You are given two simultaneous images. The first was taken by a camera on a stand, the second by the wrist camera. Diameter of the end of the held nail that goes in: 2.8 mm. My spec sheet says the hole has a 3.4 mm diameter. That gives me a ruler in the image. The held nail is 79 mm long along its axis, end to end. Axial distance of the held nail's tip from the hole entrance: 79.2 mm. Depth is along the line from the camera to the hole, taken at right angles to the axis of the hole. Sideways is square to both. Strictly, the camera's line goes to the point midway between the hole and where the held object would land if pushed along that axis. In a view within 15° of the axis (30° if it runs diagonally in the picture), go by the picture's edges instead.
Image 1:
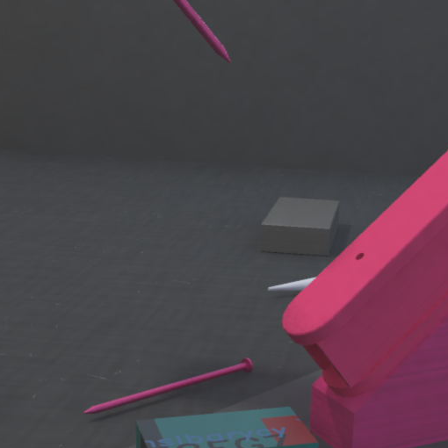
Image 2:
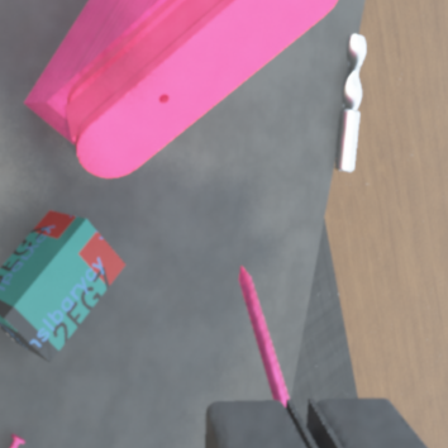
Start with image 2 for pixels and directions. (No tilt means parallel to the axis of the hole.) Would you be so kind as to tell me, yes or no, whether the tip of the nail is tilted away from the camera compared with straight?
Yes
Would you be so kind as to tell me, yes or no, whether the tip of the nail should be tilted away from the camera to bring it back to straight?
No
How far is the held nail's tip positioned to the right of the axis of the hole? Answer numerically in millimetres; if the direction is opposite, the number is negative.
0
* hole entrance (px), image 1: (359, 256)
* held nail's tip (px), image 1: (230, 62)
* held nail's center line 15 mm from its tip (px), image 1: (196, 21)
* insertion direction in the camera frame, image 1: [0.48, 0.67, 0.57]
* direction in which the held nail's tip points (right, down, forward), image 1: [0.58, 0.65, 0.48]
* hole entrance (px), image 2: (163, 98)
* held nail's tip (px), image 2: (241, 266)
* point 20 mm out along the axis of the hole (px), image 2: (178, 131)
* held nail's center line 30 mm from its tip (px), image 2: (273, 372)
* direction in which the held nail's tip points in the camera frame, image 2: [-0.03, -0.55, 0.83]
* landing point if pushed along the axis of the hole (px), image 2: (164, 97)
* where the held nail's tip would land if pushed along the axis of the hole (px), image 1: (360, 255)
